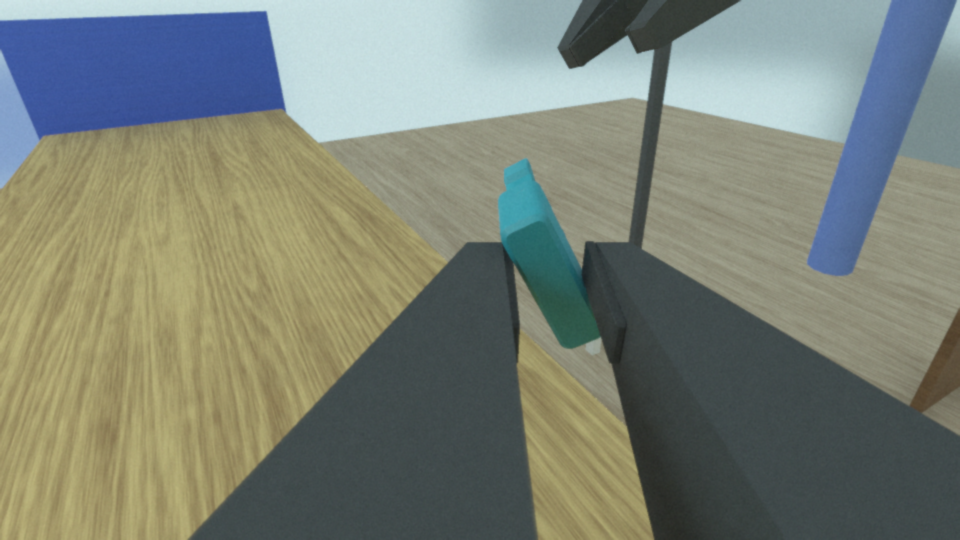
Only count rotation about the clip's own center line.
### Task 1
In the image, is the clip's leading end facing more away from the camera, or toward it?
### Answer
away
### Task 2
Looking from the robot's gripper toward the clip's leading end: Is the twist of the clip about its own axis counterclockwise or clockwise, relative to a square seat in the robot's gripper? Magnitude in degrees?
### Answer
counterclockwise, 28 degrees
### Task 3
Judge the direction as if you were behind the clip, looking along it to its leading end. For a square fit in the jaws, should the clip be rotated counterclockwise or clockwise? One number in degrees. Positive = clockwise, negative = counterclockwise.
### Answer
28
